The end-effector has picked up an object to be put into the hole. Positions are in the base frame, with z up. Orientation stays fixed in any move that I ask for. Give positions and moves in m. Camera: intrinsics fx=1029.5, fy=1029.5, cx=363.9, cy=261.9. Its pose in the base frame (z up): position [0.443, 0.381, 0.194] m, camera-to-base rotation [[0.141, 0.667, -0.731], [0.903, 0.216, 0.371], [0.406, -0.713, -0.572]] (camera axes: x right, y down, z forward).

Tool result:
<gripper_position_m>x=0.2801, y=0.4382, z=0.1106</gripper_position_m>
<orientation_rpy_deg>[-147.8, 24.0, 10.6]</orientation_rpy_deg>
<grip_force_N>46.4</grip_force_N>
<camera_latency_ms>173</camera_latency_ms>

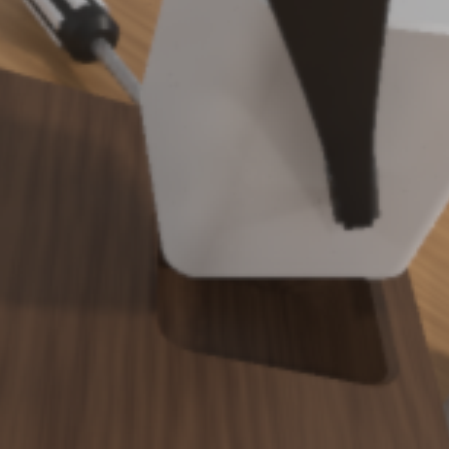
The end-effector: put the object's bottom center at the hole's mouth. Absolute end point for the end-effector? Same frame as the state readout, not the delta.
x=0.2816, y=0.4475, z=0.0865
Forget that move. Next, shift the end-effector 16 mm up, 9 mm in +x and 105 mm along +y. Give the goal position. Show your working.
Now at x=0.2801, y=0.4382, z=0.1106
Move by x=0.0090, y=0.1050, z=0.0160
x: 0.2801 + 0.0090 = 0.2891
y: 0.4382 + 0.1050 = 0.5432
z: 0.1106 + 0.0160 = 0.1266
Final answer: x=0.2891, y=0.5432, z=0.1266
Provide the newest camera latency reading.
173 ms
